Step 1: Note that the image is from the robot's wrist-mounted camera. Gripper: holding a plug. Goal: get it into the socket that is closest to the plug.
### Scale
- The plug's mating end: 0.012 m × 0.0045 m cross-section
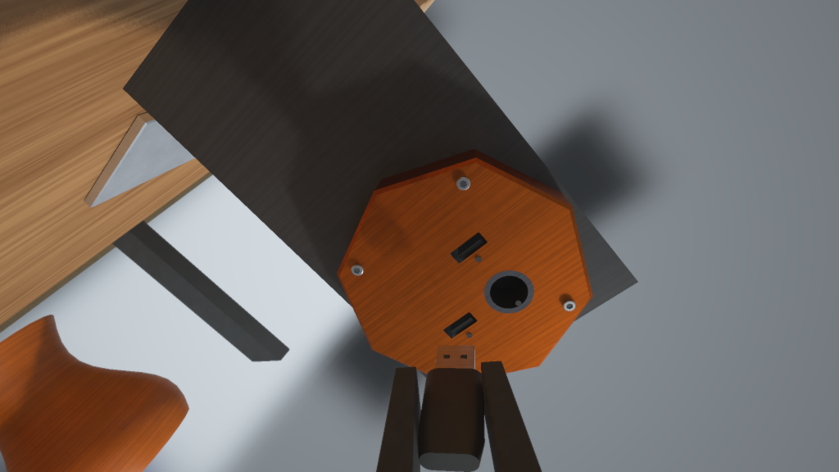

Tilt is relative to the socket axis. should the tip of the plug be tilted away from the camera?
yes

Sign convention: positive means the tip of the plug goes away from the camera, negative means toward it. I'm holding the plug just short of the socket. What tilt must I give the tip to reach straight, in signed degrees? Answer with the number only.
2

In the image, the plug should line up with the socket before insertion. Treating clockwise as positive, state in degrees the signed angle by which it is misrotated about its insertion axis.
+37°

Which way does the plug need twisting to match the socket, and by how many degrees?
Counterclockwise, 37°

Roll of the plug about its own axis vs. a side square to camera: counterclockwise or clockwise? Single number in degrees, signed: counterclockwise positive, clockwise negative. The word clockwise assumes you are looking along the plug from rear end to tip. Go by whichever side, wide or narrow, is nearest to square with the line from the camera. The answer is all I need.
6

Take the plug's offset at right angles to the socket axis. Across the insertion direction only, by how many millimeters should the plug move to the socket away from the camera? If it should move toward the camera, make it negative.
+1.3 mm

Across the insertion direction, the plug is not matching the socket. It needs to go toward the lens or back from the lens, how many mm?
Back from the lens, 1.3 mm.

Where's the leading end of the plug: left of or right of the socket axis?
left

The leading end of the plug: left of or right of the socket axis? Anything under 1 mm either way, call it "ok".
left

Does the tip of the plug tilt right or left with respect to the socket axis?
right
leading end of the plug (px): [456, 350]
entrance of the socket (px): [460, 325]
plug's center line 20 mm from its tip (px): [453, 397]
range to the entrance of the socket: 15.6 cm
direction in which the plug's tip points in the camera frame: [0.12, -0.41, 0.90]
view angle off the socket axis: 34°

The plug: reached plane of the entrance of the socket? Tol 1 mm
no
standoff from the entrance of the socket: 1.59 cm
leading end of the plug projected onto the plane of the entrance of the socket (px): [456, 322]
